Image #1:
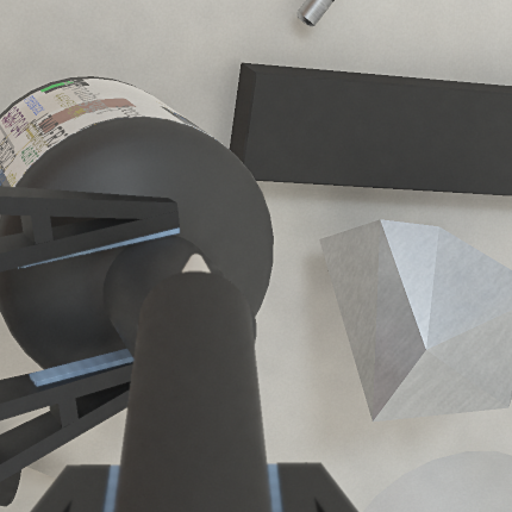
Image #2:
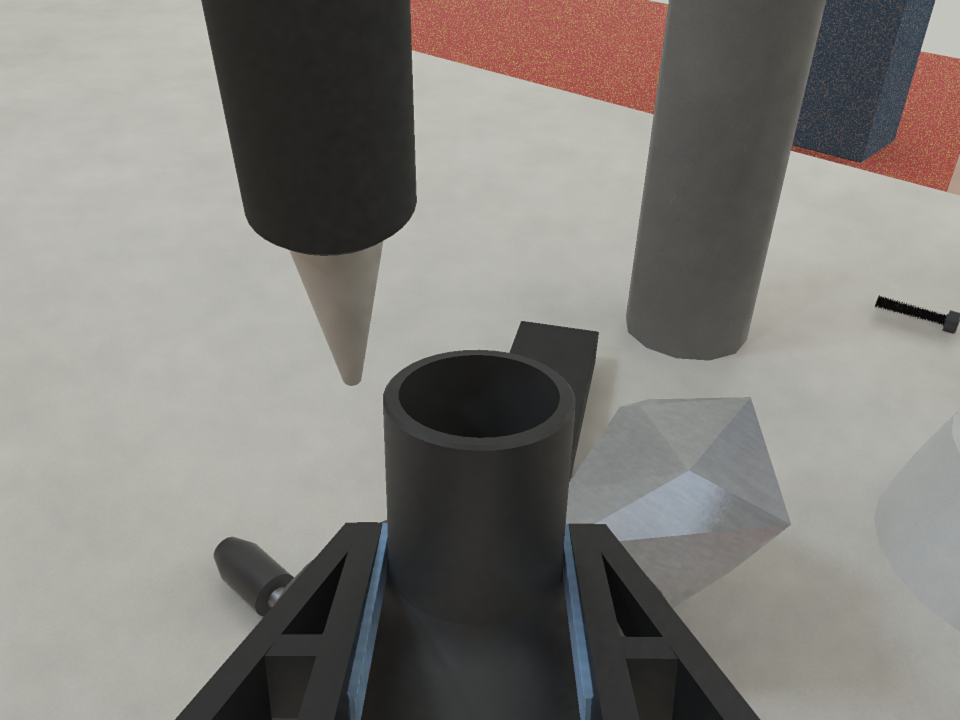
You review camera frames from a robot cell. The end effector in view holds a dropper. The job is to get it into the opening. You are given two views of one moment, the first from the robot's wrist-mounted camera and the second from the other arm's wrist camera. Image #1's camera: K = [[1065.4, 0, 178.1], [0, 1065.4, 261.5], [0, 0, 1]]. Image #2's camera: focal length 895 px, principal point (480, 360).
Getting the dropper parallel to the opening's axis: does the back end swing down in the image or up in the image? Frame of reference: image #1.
Up

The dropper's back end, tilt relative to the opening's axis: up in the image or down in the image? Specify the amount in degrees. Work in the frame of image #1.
Down, 2.0°

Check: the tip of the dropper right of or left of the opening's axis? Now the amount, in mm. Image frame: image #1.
Left, 0.5 mm

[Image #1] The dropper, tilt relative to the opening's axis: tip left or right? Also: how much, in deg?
Right, 17.3°

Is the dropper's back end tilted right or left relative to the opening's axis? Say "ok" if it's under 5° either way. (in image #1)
Left

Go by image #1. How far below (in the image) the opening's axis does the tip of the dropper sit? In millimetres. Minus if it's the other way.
-14.5

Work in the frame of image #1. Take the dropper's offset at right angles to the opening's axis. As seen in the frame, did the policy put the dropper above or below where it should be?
Above

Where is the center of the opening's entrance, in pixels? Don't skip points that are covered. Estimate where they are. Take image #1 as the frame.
(197, 338)

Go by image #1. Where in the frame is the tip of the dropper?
(196, 260)

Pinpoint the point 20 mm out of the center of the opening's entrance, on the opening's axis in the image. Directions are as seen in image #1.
(235, 388)

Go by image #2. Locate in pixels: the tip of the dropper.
(352, 379)

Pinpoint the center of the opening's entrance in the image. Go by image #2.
(479, 393)

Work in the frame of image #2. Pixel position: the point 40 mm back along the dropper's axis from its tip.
(313, 47)

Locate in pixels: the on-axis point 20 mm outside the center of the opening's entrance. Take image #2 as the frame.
(483, 226)

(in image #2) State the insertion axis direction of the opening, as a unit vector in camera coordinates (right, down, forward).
[-0.02, 0.88, 0.48]

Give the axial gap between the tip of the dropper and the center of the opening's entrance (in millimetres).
1.0 mm

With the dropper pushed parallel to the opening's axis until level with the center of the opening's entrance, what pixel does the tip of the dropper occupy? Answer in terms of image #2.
(352, 386)

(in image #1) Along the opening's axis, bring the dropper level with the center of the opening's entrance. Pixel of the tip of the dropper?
(194, 258)
